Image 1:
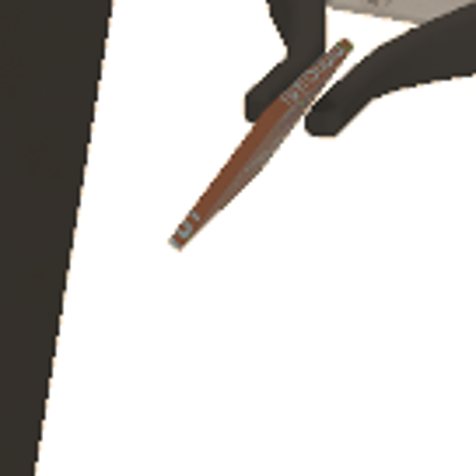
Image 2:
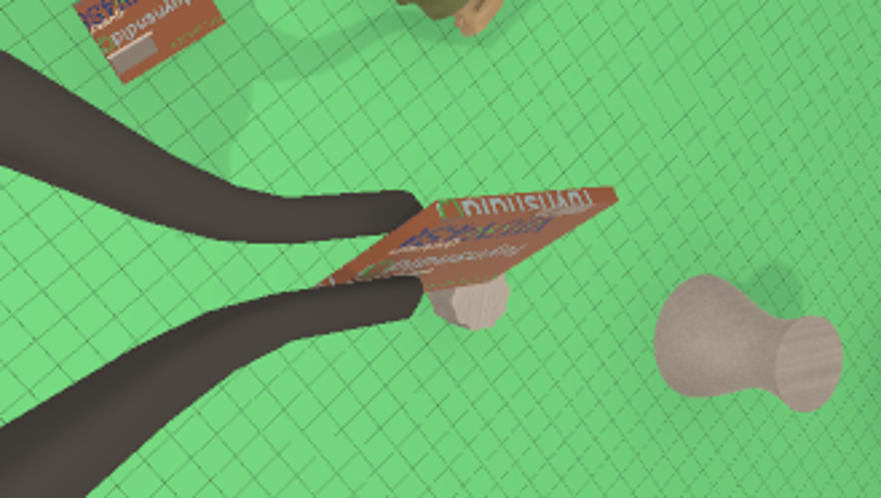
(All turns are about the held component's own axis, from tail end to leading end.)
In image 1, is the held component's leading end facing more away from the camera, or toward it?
toward

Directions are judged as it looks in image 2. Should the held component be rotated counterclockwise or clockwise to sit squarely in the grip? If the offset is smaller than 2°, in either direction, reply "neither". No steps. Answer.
clockwise

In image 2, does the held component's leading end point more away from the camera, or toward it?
away
